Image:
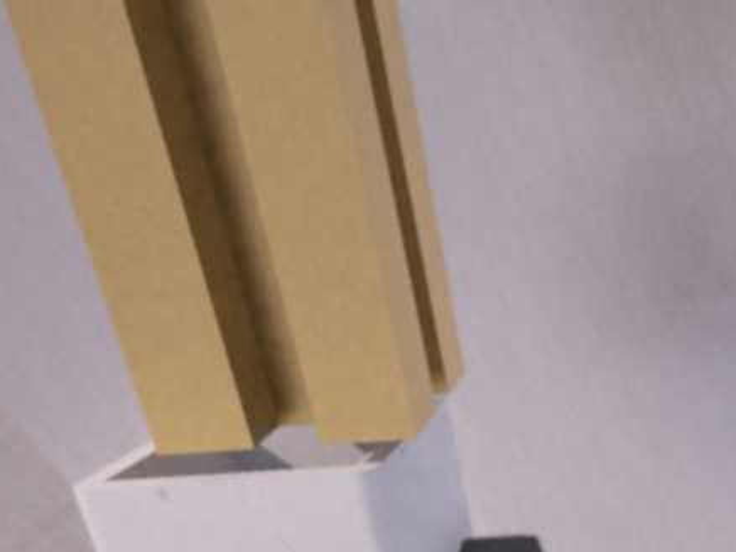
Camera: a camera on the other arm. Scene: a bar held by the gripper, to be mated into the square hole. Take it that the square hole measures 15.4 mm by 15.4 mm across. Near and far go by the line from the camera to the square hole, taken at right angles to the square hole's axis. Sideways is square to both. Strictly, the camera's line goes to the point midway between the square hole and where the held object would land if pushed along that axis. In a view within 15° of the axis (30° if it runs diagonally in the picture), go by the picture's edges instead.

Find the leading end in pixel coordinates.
[327, 409]
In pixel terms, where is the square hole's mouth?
[280, 437]
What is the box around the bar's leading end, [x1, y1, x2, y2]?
[157, 372, 465, 454]
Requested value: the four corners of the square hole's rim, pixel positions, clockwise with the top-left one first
[101, 481], [218, 413], [425, 400], [356, 465]
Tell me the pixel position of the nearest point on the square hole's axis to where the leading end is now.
[272, 408]
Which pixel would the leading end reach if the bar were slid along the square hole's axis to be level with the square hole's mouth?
[334, 437]
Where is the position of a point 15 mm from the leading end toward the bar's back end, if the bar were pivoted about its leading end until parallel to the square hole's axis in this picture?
[264, 160]
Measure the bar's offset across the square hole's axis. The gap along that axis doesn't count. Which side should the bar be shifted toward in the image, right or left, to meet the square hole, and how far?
Left, 3.2 mm
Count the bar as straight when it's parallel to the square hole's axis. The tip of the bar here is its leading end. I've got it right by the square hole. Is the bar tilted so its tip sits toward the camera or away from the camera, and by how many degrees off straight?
Tip away from the camera, 2°
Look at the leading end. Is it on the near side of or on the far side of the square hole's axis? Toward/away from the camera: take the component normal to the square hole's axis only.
Near side
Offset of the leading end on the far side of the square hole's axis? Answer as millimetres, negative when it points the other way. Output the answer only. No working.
-2.6
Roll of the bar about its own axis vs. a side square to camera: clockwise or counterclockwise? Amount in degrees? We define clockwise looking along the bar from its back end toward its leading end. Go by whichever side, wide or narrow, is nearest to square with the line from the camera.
21° clockwise
